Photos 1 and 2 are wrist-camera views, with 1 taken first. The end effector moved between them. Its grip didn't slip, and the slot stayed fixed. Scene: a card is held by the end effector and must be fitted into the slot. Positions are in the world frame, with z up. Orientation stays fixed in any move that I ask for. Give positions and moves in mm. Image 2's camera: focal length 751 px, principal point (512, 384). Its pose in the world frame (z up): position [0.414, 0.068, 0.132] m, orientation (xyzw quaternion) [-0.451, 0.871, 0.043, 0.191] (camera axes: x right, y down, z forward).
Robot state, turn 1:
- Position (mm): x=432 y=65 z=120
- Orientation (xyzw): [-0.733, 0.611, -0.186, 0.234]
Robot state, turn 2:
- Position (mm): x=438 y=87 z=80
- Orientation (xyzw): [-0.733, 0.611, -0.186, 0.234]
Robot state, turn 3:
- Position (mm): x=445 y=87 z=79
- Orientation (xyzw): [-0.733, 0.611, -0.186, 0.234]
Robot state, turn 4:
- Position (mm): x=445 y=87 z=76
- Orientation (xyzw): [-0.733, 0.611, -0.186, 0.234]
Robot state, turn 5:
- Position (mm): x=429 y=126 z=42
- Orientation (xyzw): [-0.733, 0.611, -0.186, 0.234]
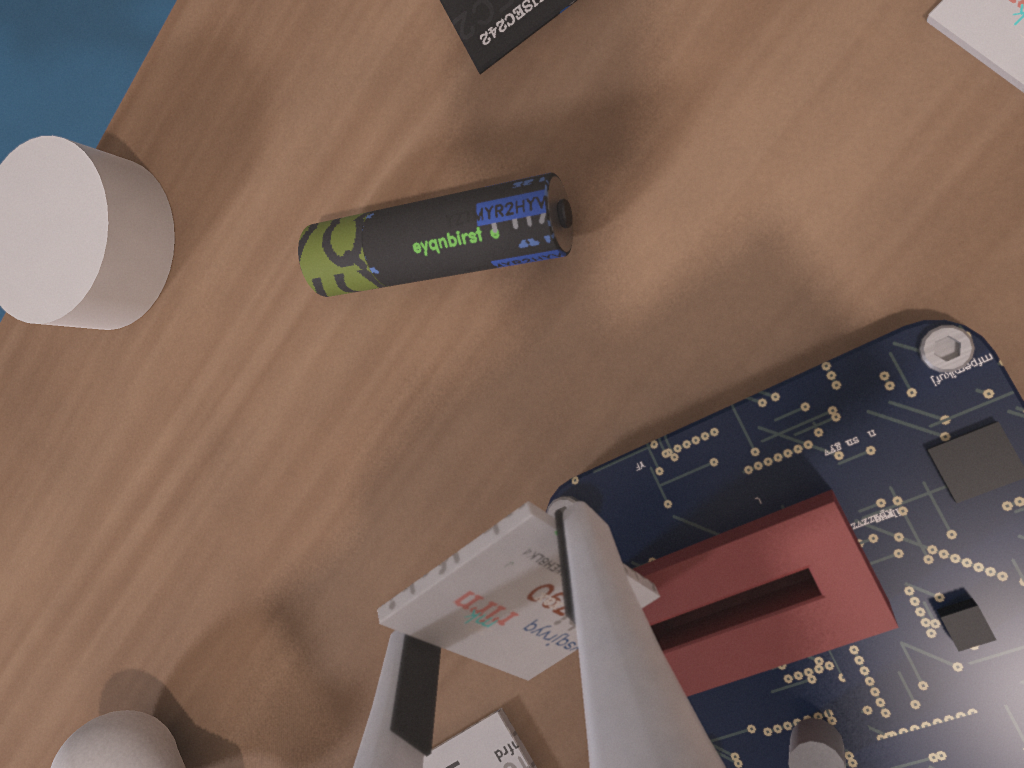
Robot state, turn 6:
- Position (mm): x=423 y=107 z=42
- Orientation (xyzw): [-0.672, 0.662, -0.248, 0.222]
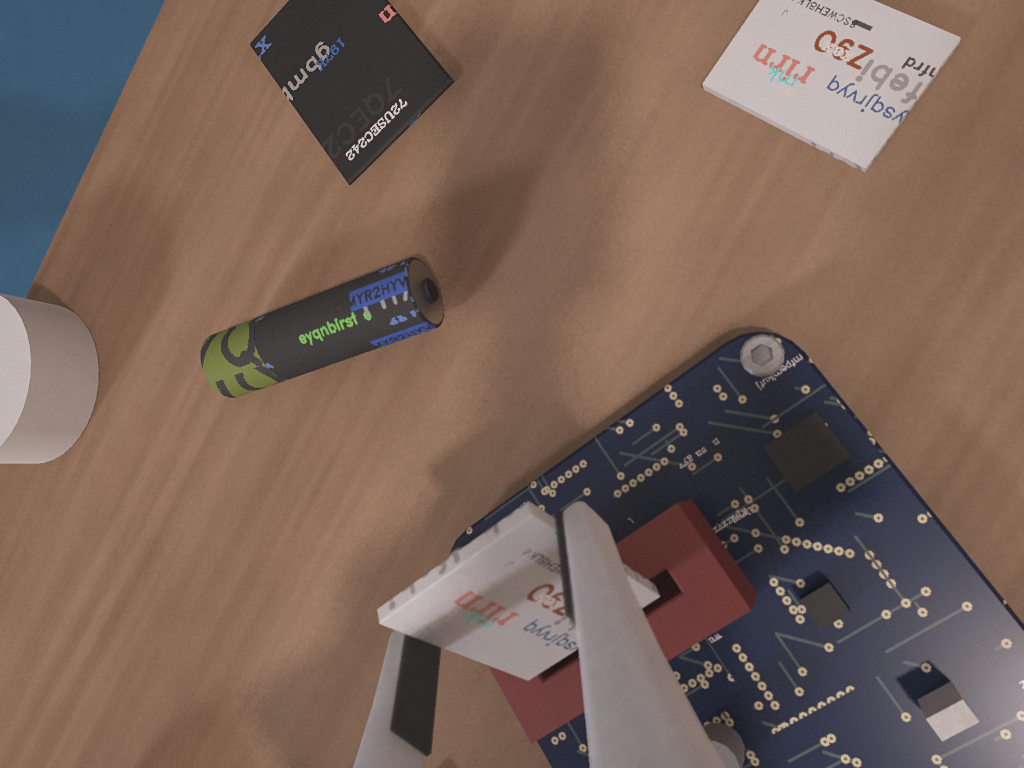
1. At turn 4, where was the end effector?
x=445 y=87 z=76

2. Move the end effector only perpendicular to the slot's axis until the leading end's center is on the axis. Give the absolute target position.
x=423 y=106 z=42
